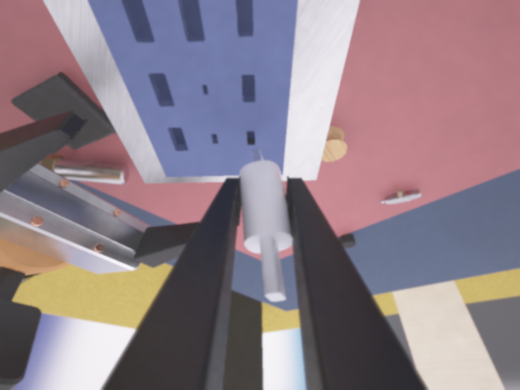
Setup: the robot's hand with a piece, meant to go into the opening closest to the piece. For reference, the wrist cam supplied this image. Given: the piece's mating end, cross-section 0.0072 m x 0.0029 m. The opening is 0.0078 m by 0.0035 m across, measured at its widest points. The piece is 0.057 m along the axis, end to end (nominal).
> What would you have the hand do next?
Swing the piece's tail end 5° left and 3° towards the camera, pivoting on its tip. Turn it 15° clockwise, as seen from its tail end. Shift the piece 3.0 mm left. Then guide it straight in.

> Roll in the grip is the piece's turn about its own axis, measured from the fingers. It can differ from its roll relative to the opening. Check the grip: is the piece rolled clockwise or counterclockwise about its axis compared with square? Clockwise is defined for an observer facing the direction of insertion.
Counterclockwise

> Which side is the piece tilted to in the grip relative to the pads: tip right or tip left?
Left

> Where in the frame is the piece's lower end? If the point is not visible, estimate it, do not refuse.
(257, 153)

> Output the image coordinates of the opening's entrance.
(251, 138)

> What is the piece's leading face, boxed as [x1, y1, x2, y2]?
[252, 147, 263, 160]

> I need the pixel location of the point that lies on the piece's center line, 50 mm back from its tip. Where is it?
(272, 273)

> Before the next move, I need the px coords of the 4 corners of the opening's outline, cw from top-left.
(246, 131), (254, 131), (255, 144), (247, 145)

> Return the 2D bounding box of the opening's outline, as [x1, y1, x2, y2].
[246, 131, 255, 145]

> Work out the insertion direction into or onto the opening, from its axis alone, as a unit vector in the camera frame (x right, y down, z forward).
[-0.02, -0.79, 0.61]

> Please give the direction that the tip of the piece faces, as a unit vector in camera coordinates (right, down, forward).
[-0.10, -0.82, 0.56]

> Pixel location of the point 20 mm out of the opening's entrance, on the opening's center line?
(250, 172)

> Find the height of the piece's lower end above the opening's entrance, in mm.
10.0 mm

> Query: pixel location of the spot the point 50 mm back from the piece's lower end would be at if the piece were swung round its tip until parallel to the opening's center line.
(259, 270)

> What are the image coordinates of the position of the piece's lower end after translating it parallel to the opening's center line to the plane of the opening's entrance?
(257, 138)
